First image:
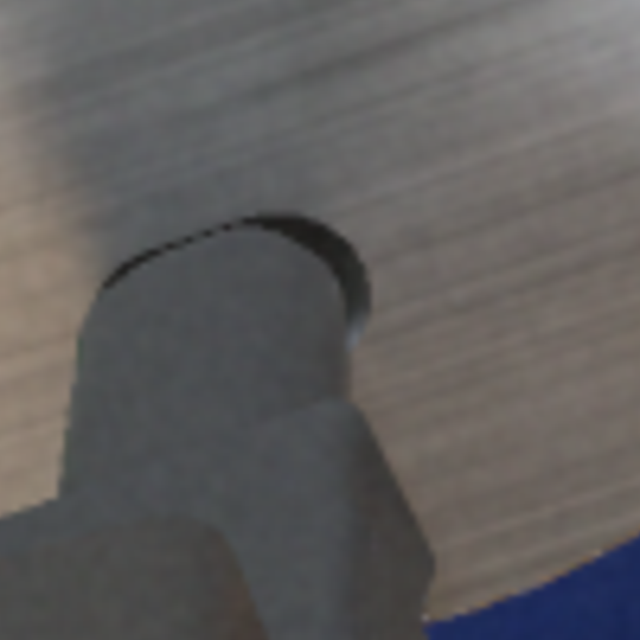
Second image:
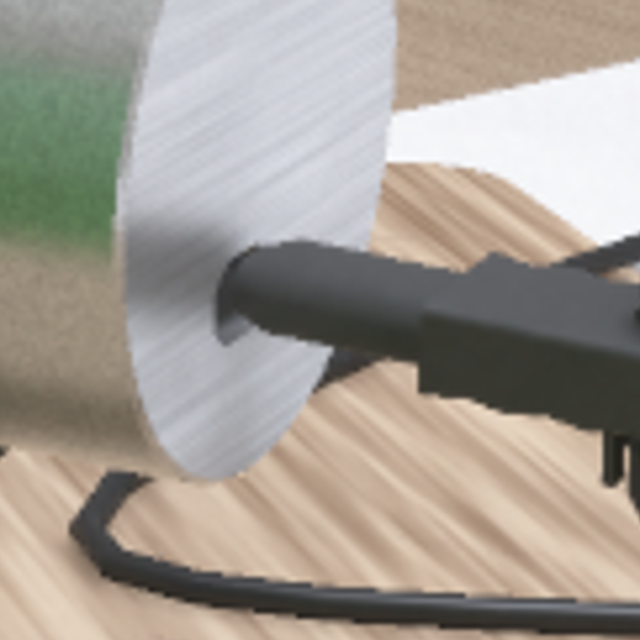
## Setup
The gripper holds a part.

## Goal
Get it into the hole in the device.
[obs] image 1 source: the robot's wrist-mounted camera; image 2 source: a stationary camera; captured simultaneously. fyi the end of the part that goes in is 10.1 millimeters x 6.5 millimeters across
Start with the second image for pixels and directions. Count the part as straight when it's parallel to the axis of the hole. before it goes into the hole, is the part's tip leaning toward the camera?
no

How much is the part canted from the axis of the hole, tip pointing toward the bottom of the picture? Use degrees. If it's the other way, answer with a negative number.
-2

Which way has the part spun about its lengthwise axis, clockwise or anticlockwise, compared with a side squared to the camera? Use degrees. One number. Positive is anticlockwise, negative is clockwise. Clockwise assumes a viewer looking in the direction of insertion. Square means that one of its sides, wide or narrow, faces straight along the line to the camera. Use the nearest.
24

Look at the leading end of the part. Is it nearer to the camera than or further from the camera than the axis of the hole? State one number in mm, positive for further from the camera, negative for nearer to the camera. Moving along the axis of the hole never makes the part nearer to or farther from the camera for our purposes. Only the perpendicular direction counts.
-0.6

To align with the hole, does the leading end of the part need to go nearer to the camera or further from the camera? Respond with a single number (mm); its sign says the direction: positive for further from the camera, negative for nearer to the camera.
0.6

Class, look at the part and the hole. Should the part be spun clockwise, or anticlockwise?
clockwise
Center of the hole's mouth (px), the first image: [229, 315]
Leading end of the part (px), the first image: [214, 293]
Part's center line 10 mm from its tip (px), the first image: [205, 432]
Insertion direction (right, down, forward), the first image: [-0.02, -0.30, 0.95]
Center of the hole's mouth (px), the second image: [241, 295]
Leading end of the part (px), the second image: [252, 279]
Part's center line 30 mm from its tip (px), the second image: [601, 352]
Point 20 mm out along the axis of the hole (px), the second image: [476, 335]
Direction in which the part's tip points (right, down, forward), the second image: [-0.88, -0.18, 0.44]
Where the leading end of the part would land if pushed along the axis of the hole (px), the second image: [242, 277]
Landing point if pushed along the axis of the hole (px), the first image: [213, 282]
